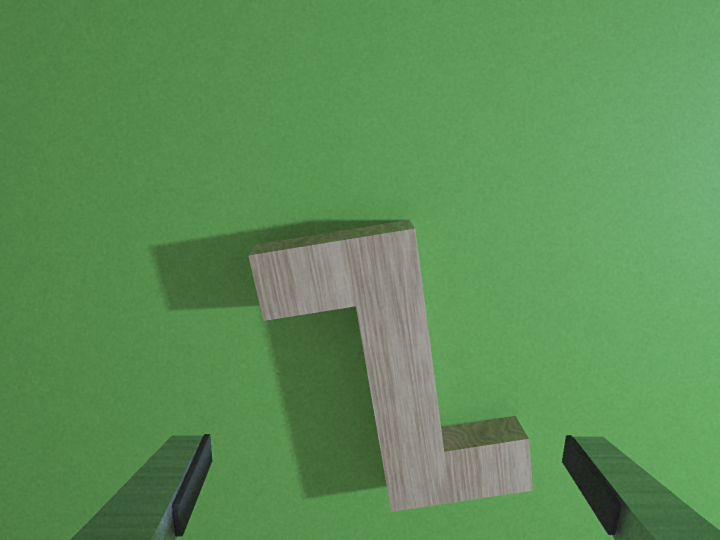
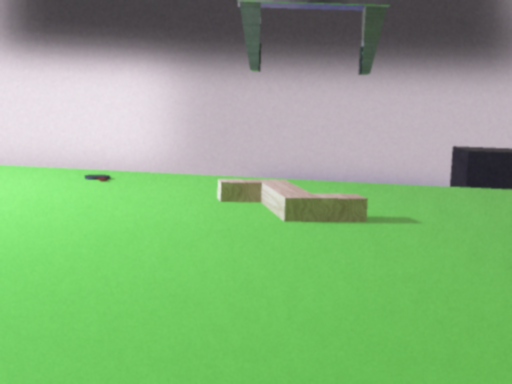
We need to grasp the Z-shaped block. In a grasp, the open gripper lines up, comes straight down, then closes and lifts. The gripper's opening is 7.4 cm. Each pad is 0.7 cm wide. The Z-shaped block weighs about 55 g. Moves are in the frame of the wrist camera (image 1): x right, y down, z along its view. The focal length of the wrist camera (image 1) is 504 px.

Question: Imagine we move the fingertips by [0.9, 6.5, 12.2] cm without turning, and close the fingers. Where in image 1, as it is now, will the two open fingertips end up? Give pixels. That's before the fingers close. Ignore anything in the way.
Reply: [311, 496] and [474, 496]

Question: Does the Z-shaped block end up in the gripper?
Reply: No.
